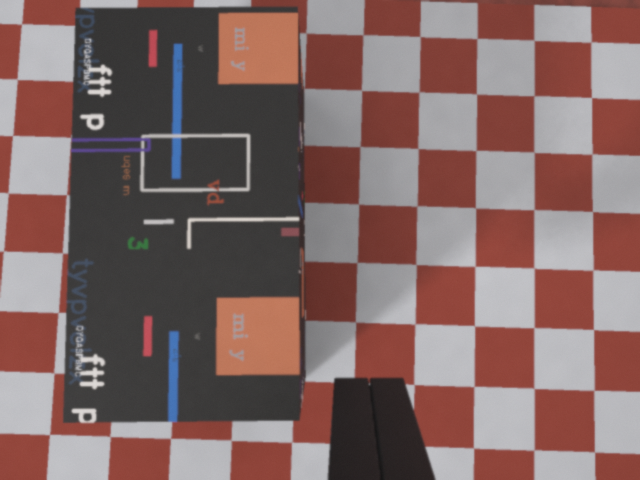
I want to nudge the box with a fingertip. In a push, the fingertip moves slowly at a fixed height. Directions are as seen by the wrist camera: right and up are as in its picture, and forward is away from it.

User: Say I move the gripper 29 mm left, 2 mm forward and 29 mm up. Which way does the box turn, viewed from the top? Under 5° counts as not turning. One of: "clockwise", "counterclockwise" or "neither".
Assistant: clockwise

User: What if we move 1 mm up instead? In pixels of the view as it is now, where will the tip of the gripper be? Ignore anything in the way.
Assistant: (368, 394)

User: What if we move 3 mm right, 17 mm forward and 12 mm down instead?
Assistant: (373, 429)

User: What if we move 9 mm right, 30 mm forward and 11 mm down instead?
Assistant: (393, 408)

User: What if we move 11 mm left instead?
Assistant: (314, 397)

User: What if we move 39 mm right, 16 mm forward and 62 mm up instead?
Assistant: (533, 109)
